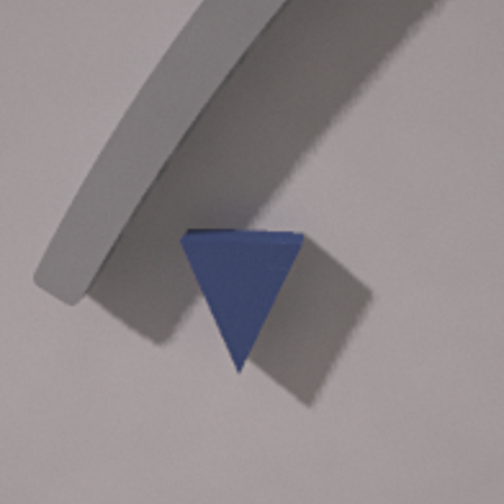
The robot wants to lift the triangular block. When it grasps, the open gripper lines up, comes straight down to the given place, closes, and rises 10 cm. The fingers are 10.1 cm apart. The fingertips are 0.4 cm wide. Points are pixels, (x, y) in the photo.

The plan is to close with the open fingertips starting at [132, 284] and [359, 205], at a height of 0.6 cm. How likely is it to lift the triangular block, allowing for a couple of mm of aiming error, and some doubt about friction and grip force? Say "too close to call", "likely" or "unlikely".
too close to call
